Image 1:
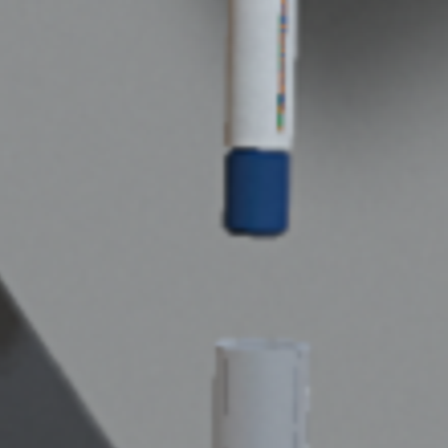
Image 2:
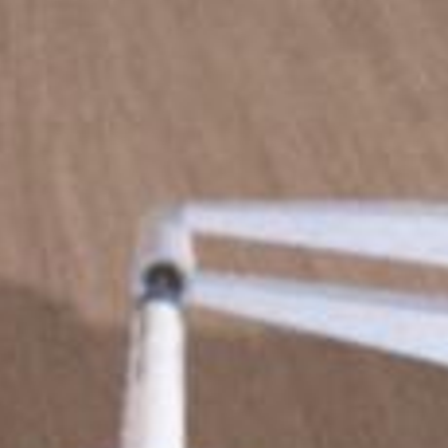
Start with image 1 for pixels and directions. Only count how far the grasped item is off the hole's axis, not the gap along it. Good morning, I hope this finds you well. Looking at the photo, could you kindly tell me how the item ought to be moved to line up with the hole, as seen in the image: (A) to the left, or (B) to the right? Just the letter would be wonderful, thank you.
B
